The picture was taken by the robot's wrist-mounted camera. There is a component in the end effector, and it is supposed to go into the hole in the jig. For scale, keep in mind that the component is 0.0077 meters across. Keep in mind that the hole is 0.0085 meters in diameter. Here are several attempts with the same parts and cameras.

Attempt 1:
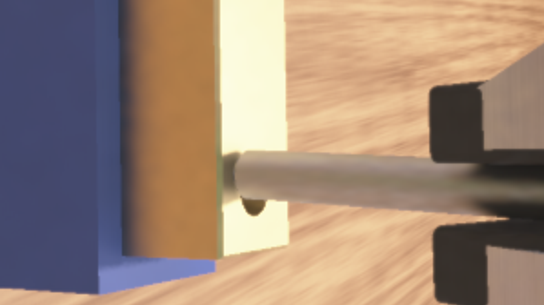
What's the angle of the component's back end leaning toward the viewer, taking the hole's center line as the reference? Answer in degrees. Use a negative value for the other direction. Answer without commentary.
1
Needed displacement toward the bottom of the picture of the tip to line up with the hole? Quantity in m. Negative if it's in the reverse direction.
0.003
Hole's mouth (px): [254, 189]
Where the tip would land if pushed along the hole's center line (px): [240, 173]
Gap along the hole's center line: 0.000 m

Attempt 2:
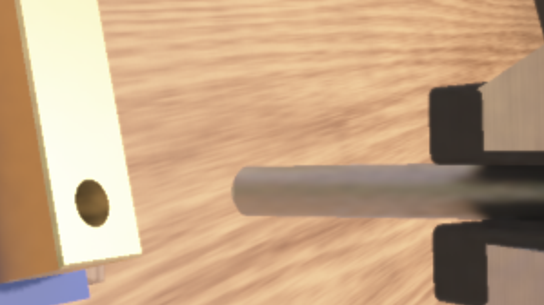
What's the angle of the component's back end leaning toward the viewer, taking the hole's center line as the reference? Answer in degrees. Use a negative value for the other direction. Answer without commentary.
2
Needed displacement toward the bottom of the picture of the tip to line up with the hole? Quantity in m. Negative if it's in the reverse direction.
-0.004
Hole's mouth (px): [92, 203]
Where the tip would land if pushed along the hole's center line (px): [97, 226]
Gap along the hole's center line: 0.029 m

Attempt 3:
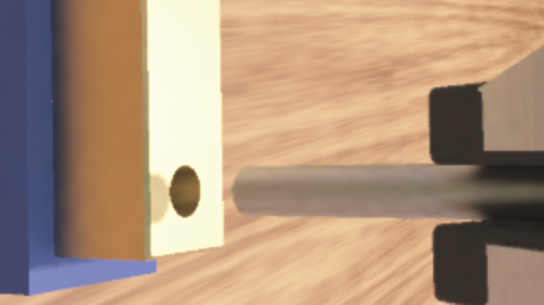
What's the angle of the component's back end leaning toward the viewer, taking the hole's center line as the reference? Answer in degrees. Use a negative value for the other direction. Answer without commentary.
0
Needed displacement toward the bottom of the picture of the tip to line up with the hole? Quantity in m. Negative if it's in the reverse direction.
0.000
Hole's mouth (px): [185, 191]
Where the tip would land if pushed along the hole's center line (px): [185, 191]
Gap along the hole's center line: 0.010 m

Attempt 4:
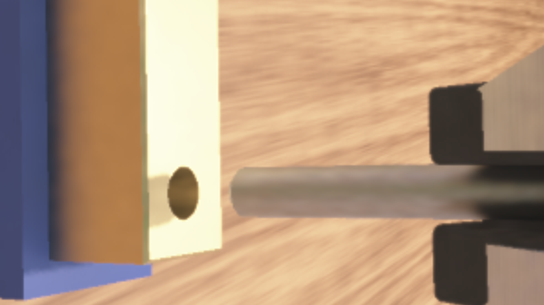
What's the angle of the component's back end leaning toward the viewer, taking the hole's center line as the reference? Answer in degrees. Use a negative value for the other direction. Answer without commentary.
0
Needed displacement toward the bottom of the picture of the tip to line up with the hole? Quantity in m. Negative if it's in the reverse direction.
0.000
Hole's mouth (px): [183, 193]
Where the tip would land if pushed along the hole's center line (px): [190, 192]
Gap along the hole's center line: 0.009 m

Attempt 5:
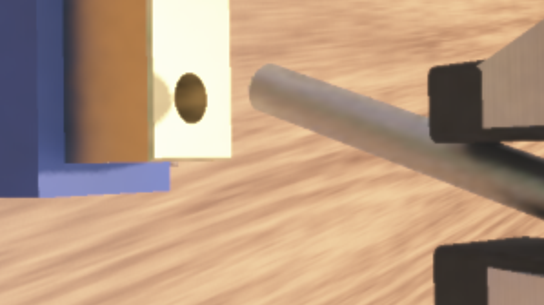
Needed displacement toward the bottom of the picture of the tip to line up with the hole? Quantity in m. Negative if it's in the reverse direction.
0.001
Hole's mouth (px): [191, 98]
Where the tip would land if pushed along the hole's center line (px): [194, 89]
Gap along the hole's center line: 0.013 m

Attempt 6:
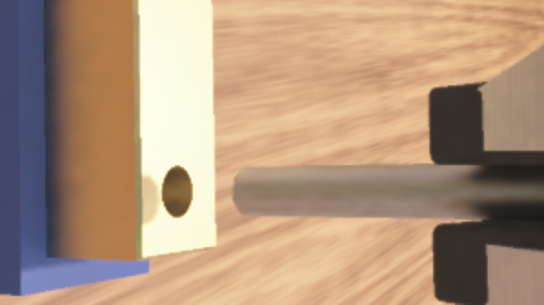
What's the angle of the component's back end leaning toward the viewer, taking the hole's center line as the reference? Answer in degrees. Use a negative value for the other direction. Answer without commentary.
0
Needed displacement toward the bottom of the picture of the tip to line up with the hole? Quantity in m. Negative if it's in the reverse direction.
0.000
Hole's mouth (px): [177, 191]
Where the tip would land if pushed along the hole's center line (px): [179, 191]
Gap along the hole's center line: 0.012 m

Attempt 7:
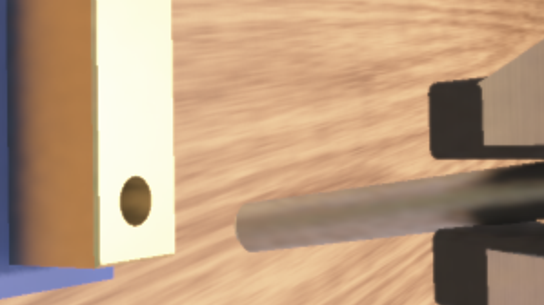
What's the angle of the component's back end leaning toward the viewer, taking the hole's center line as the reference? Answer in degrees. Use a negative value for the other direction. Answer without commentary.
1
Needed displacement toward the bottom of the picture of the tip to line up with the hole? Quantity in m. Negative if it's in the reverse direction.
-0.004
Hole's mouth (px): [136, 201]
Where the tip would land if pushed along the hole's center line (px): [136, 226]
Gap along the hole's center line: 0.021 m
